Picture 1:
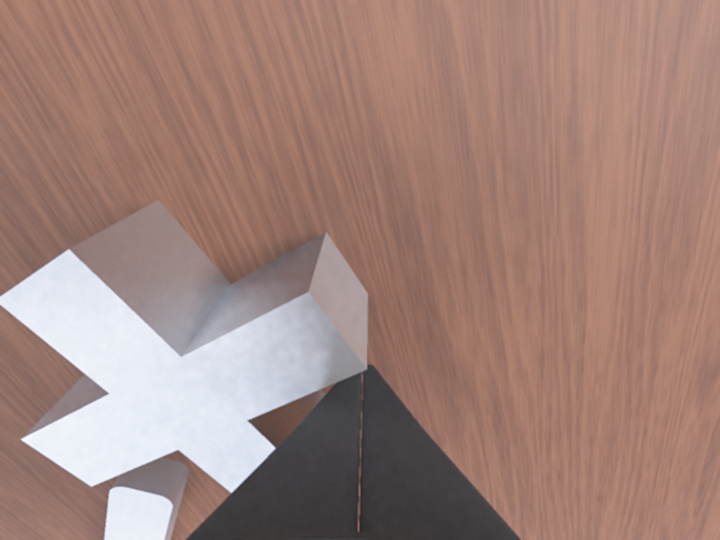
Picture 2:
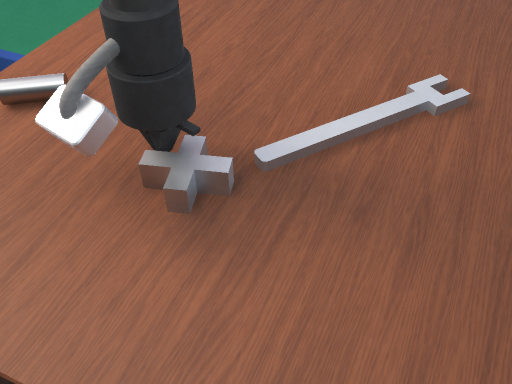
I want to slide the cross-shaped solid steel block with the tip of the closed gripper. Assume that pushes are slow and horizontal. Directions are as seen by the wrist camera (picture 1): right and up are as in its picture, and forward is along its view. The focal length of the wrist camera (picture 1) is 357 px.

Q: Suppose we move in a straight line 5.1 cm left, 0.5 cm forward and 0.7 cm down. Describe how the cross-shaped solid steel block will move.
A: It slides, and turns clockwise by about 35° (seen from above).
